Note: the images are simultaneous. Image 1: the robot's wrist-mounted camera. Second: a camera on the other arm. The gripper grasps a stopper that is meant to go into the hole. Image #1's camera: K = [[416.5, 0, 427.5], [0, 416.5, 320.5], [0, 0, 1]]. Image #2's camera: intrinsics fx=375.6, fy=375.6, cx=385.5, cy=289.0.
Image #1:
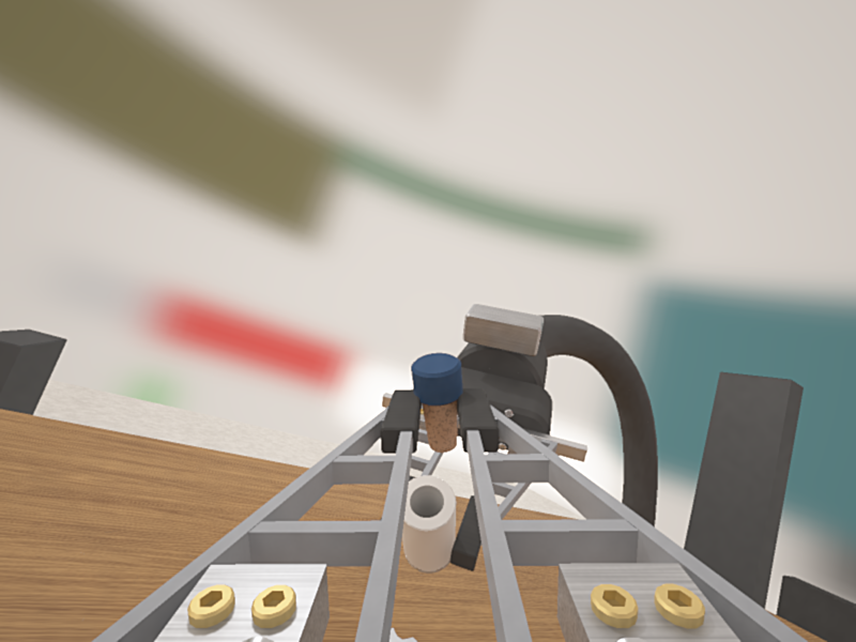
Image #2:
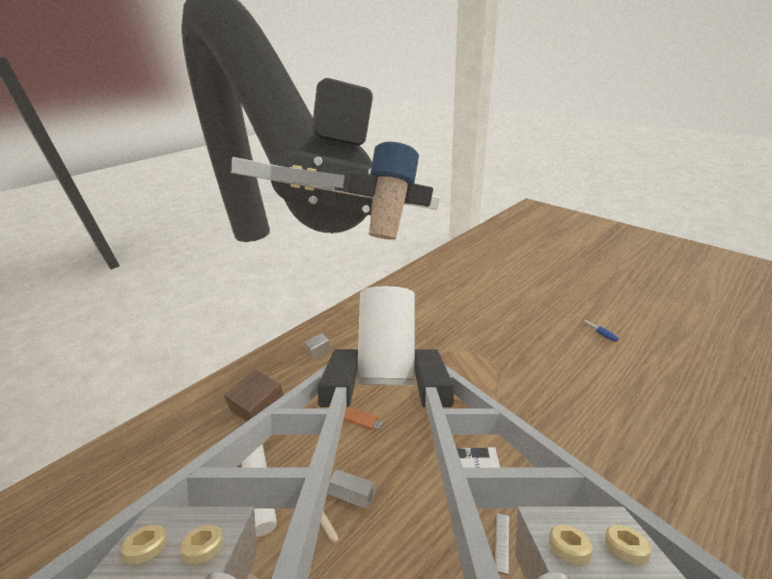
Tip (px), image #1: (443, 443)
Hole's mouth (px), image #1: (426, 501)
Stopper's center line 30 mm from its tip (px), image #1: (436, 369)
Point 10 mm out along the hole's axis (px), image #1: (426, 485)
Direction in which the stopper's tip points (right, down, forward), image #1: [0.09, 0.93, 0.36]
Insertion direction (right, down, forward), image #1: [0.03, 0.79, 0.61]
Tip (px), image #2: (382, 236)
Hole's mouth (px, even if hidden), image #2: (387, 293)
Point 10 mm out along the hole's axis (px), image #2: (387, 268)
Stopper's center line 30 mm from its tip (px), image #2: (396, 156)
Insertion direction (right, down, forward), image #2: [-0.02, 0.97, -0.25]
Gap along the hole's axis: 18.1 mm
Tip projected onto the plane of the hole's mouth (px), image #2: (381, 284)
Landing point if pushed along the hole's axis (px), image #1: (443, 472)

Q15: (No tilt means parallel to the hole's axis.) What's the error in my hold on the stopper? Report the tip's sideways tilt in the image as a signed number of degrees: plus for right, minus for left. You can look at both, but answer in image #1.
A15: 3.5°

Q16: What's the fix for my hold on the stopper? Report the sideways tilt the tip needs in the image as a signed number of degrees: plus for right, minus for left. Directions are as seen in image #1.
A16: -3.5°

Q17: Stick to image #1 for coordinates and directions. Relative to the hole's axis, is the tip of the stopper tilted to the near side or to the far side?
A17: Near side

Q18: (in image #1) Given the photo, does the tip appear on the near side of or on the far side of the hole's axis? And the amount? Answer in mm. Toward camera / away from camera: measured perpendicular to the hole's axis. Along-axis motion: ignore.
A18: Far side, 11.4 mm

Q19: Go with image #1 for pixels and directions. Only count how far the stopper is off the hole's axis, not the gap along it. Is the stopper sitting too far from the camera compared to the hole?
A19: Yes
